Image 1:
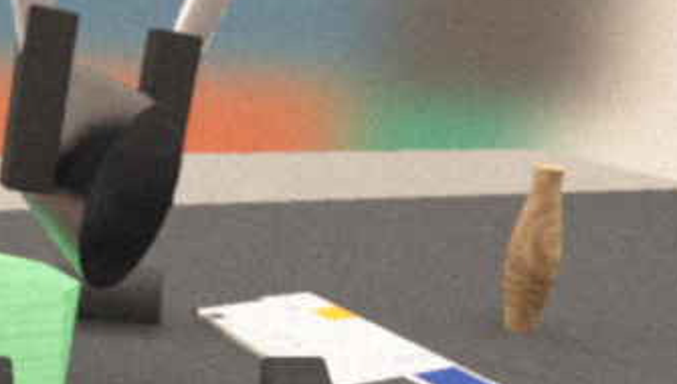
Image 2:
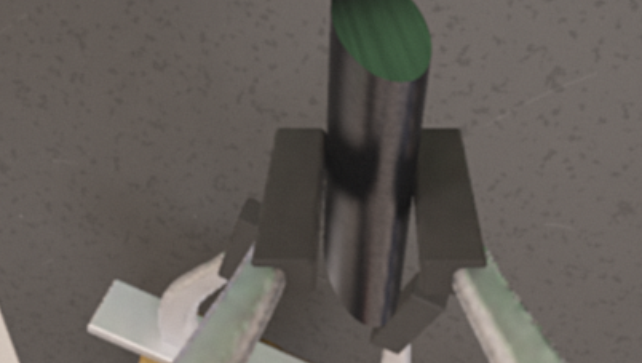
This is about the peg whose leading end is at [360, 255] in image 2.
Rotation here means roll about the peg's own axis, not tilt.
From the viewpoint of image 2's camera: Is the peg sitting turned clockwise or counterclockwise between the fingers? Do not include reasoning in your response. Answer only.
Counterclockwise
